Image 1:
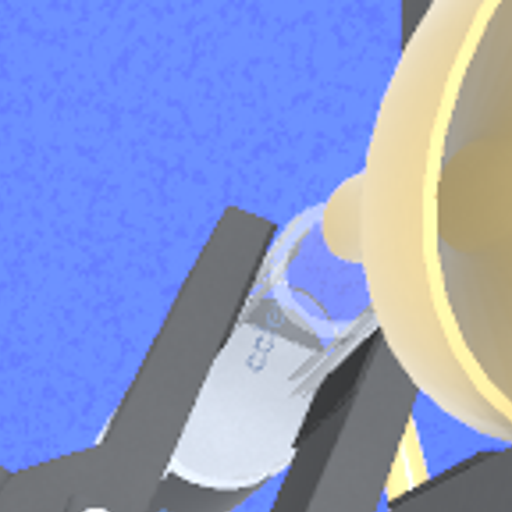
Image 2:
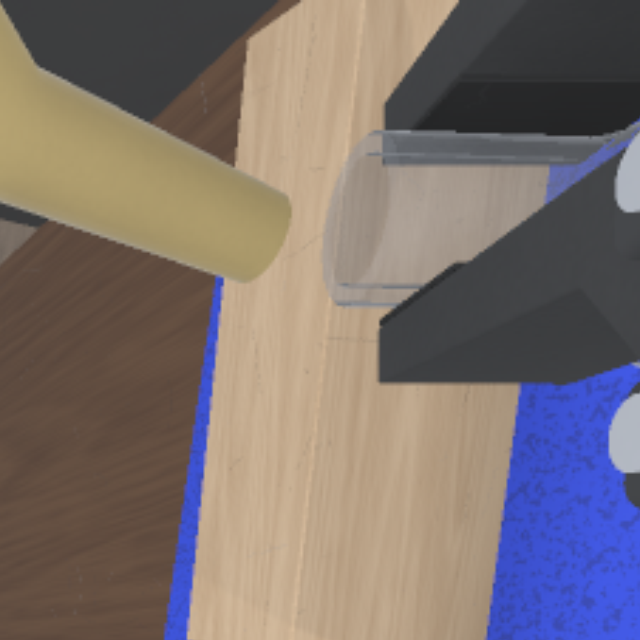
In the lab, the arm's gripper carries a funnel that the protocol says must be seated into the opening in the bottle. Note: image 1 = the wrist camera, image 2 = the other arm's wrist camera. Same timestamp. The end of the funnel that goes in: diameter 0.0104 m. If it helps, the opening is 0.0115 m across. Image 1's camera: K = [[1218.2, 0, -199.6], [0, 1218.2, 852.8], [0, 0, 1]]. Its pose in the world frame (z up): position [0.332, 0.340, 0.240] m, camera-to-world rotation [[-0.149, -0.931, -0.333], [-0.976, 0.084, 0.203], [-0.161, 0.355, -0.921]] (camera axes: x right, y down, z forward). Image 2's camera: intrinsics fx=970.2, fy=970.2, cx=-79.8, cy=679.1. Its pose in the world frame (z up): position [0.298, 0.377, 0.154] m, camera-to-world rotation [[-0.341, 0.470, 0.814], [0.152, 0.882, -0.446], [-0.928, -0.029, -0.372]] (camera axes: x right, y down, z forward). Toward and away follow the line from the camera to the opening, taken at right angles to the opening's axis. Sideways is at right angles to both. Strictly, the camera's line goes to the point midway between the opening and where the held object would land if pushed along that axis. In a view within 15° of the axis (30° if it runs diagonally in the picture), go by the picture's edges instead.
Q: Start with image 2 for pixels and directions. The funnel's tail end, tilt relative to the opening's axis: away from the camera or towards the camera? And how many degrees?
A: 15° towards
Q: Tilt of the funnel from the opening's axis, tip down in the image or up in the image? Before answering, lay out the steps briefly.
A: Tip at (258, 237)
20 mm back along its center line: (79, 162)
If it were straight, that would be at (49, 232)
The difference has a component of 69.4 px up in the image
At about 12.35 px/mm, that's 69.4 / 12.35 = 5.6 mm
Its tail end leans asin(5.6 / 20) = 16° that way, so its tip points down in the image
So: Down
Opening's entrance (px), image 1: (339, 269)
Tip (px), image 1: (363, 217)
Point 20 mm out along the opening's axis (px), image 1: (420, 176)
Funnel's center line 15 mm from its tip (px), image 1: (425, 206)
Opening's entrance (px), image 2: (358, 221)
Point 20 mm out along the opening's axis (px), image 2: (148, 215)
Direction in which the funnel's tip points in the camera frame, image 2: [0.91, 0.16, 0.38]
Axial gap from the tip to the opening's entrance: 9.2 mm
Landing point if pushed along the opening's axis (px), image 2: (353, 240)
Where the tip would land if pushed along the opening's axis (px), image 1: (330, 257)
